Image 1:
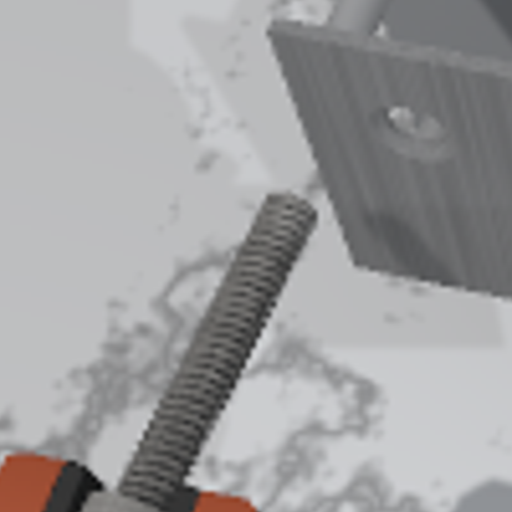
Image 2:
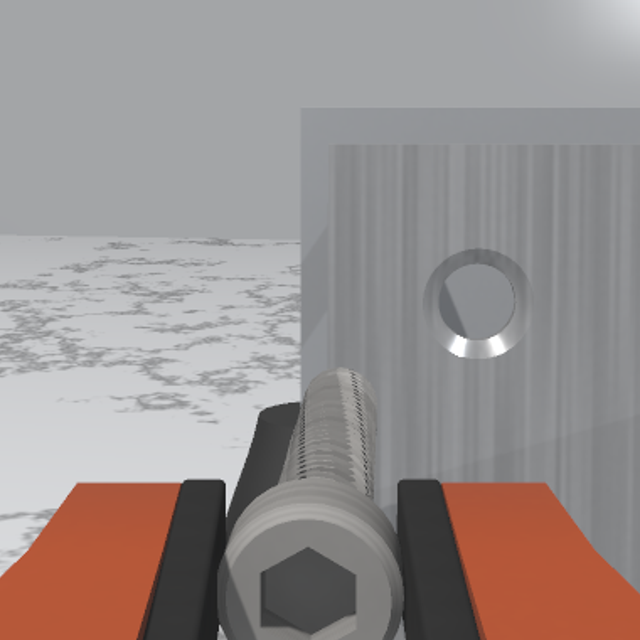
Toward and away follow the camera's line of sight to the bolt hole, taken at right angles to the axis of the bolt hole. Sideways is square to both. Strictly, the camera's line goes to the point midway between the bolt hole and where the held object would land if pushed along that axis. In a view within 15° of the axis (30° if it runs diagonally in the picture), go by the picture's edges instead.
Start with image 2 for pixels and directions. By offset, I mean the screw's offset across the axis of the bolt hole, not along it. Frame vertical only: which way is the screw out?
Toward the bottom
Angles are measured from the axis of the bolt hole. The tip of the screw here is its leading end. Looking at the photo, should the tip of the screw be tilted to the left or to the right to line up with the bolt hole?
To the left.
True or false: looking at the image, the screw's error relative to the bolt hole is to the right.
False
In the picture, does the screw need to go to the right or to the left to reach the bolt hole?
It needs to go to the right.
